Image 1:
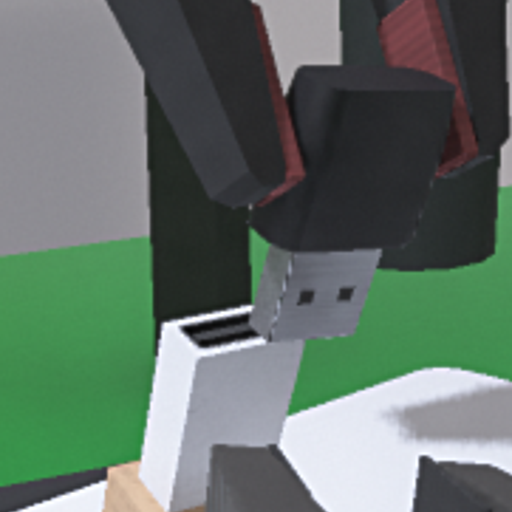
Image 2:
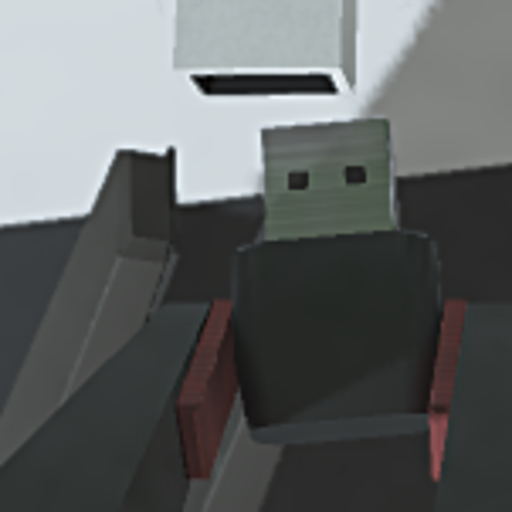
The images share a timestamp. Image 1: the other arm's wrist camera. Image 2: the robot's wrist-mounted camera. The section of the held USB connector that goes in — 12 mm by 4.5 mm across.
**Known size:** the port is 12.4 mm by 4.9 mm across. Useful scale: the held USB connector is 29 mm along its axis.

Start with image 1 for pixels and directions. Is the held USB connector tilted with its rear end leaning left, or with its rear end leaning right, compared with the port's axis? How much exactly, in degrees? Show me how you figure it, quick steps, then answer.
Tip at (300, 330)
20 mm back along its center line: (351, 164)
If it were straight, that would be at (340, 169)
The difference has a component of 9.8 px right
At about 9.86 px/mm, that's 9.8 / 9.86 = 1.0 mm
Its rear end leans asin(1.0 / 20) = 3° that way, so its tip points left
Final answer: Right, 3 degrees

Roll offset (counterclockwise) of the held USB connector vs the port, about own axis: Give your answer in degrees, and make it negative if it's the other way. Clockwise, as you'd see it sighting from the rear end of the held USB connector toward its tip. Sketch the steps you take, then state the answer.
Across its tip, its midline runs from (256, 334) to (343, 326)
Matched to the port, that would run from (258, 335) to (342, 325)
So it's rolled about 2° clockwise
Final answer: -2

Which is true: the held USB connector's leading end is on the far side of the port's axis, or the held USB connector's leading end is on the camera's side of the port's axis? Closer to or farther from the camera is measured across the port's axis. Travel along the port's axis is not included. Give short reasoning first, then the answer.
Image 1: tip at (300, 330), port at (234, 328)
Image 2: tip at (327, 130), port at (265, 84)
Let g be the gap along the axis, d the offset away from image 1's camera, and s the offset to the right in image 1
s ≈ 7.4 mm
In image 1 it looks 1.2 mm out along the axis: 0.85 g + 0.52 d - 0.02 s = 1.2
In image 2 it looks 3.9 mm out along the axis: 0.93 g - 0.32 d + 0.16 s = 3.9
Solving: g = 2.4 mm, d = -1.4 mm
Final answer: Camera's side

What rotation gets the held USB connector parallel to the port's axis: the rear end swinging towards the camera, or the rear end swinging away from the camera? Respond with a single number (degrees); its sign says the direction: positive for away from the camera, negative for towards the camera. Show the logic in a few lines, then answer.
If it were straight, the held USB connector would be seen about 59° from end-on
It's seen about 65° from end-on
Its rear end leans 65 - 59 = 6° away from the camera, so its tip points towards the camera
Final answer: -6
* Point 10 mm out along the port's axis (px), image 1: (250, 254)
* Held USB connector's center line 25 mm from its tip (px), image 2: (342, 384)
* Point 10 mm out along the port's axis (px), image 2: (261, 188)
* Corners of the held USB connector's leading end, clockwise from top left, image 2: (259, 126), (387, 115), (393, 133), (268, 144)
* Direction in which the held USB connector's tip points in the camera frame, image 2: [-0.09, -0.96, 0.25]
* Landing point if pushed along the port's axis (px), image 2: (327, 106)
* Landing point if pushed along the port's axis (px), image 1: (296, 347)
